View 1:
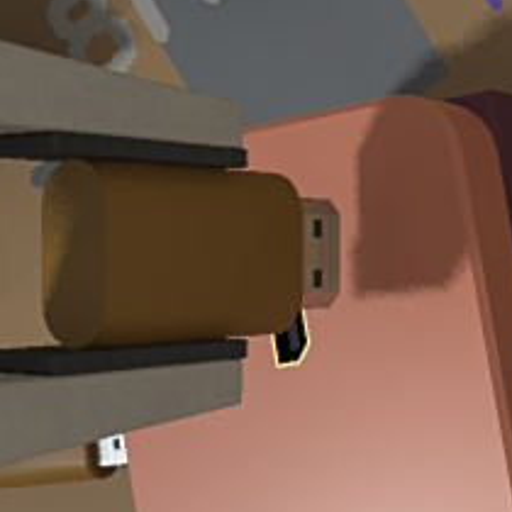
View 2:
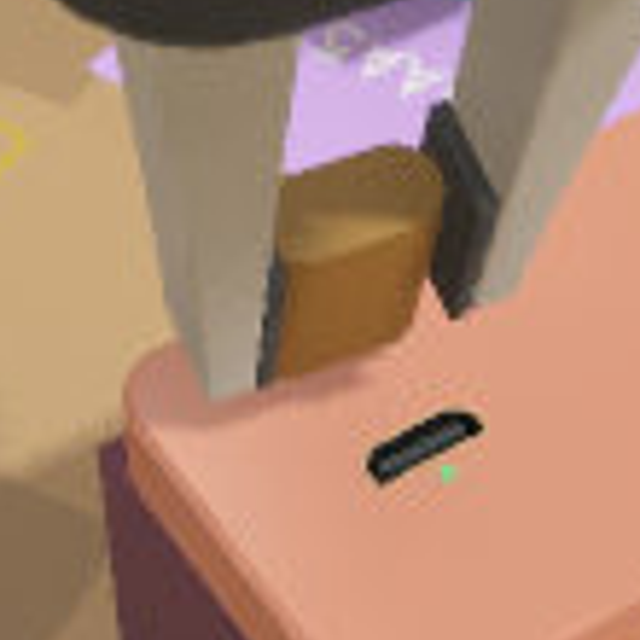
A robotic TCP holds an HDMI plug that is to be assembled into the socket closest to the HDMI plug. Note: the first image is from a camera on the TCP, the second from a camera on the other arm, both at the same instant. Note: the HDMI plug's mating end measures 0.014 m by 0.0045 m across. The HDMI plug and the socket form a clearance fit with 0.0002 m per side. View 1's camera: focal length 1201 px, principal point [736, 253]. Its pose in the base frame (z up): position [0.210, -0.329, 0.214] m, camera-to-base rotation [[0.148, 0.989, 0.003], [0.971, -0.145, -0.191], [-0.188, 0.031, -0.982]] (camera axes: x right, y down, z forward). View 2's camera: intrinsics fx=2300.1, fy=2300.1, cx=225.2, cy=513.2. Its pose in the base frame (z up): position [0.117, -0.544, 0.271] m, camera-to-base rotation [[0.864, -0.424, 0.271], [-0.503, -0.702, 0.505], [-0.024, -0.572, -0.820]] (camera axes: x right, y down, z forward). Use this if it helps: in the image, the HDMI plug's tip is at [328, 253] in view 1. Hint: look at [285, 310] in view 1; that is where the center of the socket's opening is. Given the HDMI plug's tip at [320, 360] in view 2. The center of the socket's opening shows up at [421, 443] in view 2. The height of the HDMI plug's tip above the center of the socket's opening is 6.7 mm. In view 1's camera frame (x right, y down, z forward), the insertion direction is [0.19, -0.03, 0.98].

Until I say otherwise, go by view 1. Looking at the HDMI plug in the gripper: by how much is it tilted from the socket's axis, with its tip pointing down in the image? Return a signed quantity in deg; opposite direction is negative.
3

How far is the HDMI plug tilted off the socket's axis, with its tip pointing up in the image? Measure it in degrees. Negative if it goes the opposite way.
-3

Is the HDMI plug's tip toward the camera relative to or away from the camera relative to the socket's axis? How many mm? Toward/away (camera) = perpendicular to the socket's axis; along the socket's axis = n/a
toward, 11.0 mm

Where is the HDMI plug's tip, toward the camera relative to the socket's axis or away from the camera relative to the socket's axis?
toward

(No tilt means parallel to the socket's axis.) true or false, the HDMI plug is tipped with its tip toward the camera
true

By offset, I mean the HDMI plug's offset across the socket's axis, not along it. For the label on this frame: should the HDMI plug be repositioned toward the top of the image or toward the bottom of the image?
Bottom

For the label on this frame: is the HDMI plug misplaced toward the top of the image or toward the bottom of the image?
Top

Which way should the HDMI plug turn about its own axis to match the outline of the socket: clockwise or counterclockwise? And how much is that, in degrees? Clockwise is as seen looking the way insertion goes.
counterclockwise, 10 deg

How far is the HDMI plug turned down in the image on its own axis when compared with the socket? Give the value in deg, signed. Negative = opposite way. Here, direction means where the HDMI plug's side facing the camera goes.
10
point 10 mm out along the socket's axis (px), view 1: [242, 316]
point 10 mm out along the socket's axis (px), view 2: [425, 388]
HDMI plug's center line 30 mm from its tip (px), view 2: [343, 231]
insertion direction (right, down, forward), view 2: [0.02, 0.57, 0.82]
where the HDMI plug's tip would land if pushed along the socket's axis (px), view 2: [319, 397]
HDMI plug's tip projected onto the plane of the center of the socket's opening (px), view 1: [354, 251]

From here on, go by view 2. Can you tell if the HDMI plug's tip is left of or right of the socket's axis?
left
